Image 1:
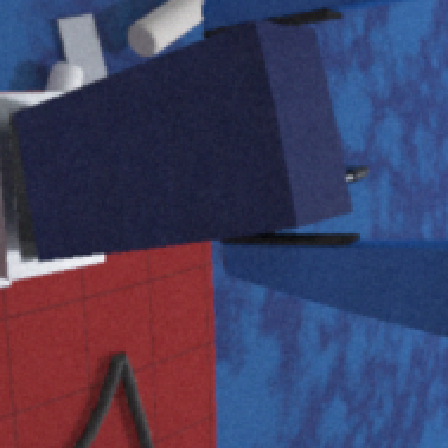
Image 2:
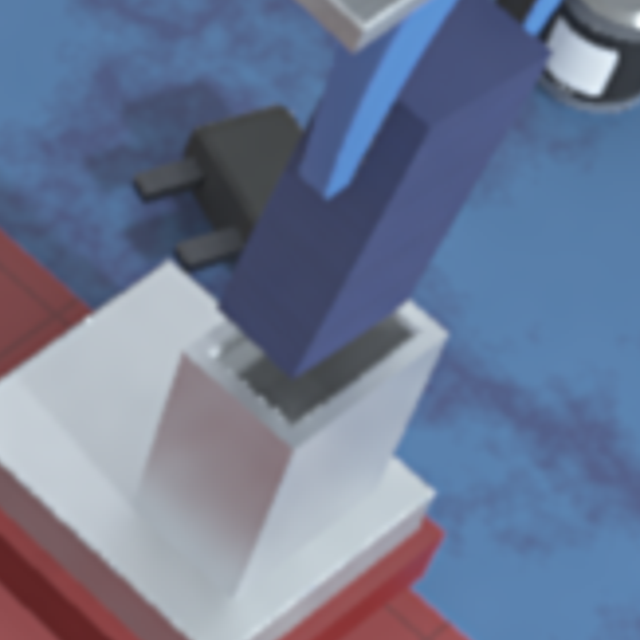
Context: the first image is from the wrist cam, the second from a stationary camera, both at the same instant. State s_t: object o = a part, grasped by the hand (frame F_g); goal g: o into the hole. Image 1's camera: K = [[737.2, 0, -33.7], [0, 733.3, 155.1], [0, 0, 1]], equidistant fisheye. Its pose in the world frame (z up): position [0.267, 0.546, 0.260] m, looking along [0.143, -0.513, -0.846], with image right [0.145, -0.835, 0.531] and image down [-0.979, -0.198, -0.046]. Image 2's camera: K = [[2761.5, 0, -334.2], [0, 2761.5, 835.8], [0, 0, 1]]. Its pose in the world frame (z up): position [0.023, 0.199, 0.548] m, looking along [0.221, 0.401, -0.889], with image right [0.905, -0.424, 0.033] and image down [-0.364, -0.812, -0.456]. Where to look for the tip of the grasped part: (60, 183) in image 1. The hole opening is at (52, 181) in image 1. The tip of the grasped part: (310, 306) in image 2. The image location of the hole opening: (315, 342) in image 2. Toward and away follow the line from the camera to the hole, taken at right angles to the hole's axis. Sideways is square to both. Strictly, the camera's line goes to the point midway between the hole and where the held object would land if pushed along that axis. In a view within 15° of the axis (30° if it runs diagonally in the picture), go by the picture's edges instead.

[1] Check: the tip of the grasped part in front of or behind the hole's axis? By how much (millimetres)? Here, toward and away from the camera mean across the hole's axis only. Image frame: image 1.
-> 3.6 mm in front
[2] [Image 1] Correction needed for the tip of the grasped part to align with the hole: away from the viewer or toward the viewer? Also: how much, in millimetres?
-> 3.6 mm away
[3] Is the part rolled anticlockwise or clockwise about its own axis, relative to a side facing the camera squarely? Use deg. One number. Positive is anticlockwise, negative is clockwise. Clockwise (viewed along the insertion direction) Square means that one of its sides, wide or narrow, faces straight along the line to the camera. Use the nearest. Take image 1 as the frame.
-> -5
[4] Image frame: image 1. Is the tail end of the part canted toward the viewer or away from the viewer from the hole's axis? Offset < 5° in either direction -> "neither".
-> neither
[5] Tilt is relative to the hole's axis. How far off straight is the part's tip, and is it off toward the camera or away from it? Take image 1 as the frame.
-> 2°, toward the camera
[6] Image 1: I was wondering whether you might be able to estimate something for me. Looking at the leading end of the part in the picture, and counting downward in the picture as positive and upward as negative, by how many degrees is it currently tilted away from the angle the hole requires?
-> +8°
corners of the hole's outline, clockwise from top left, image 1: (11, 112), (79, 109), (90, 246), (23, 258)
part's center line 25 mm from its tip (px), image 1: (139, 163)
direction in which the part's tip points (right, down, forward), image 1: [-0.55, 0.19, 0.82]
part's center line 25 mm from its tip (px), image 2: (360, 215)
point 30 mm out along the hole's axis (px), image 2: (355, 241)
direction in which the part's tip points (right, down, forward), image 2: [-0.17, 0.50, 0.85]
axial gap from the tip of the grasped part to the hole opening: 7.5 mm
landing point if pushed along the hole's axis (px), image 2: (301, 330)
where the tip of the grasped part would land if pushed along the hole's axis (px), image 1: (40, 183)
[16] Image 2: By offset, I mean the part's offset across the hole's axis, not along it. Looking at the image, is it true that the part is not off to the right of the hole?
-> Yes
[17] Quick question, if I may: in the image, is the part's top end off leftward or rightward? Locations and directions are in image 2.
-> It is off 6° rightward.
